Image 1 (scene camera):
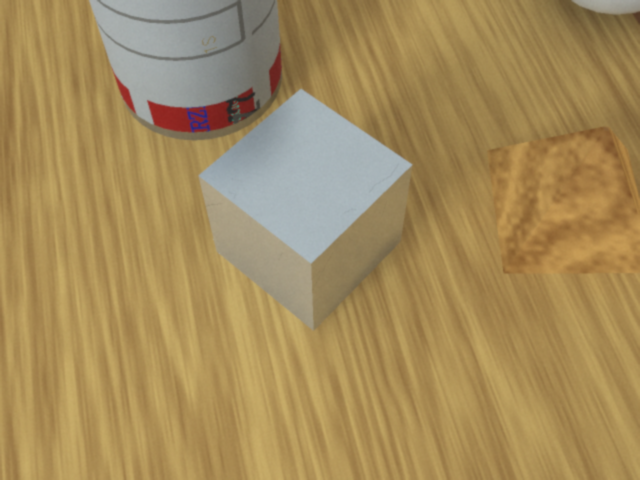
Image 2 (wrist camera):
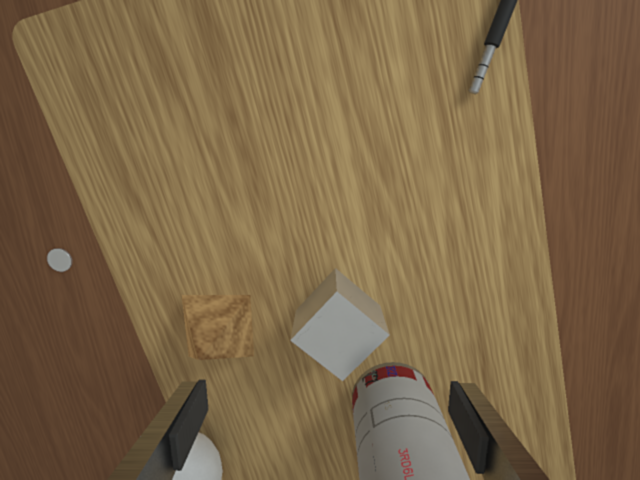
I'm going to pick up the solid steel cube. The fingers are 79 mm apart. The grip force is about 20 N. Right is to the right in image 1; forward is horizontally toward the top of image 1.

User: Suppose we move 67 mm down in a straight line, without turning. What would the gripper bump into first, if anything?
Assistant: Nothing
